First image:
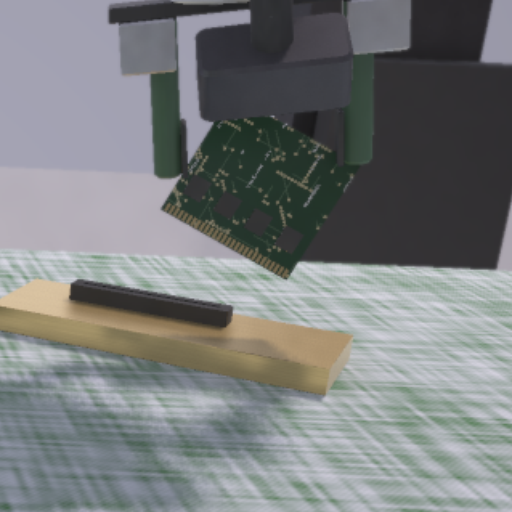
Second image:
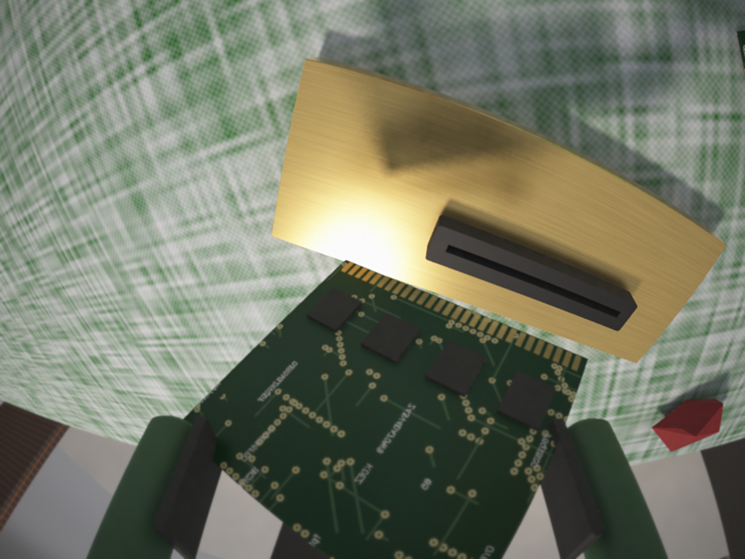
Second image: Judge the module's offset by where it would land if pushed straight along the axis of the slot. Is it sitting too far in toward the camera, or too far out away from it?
Too far in toward the camera

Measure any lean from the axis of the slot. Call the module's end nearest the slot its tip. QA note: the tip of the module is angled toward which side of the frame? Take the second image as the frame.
Right

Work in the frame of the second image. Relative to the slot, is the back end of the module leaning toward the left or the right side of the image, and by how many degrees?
Toward the left side, 27 degrees

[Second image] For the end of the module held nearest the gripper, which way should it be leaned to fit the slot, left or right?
right

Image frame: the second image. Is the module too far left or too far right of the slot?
left

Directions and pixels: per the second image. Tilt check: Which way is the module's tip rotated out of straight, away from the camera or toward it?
The tip is rotated 3° toward the camera.

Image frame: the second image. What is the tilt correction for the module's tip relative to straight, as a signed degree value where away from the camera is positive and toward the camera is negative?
+3°

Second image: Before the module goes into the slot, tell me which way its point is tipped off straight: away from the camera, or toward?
Toward

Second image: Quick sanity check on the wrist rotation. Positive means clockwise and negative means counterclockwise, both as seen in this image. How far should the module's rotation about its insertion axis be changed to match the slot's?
17°

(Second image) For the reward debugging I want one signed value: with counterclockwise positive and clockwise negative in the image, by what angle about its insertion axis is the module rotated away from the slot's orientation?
17°

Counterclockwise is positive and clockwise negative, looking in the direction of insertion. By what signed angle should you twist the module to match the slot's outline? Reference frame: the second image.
-17°
